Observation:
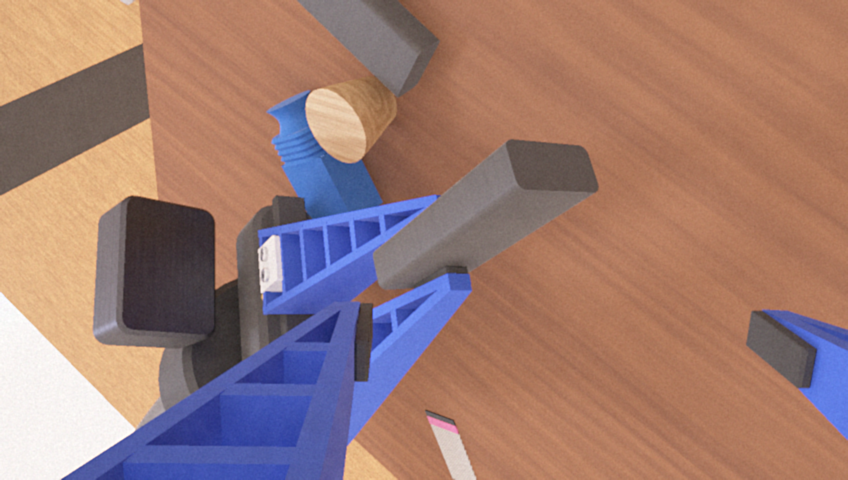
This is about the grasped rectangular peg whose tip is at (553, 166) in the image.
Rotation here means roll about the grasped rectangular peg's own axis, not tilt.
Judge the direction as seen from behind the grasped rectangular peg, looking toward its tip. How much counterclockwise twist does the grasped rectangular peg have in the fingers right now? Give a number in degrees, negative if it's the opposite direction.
-4
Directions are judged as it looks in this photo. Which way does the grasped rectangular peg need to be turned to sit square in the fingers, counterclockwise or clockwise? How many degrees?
4 degrees clockwise
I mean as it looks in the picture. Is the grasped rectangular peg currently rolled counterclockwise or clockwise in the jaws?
Counterclockwise
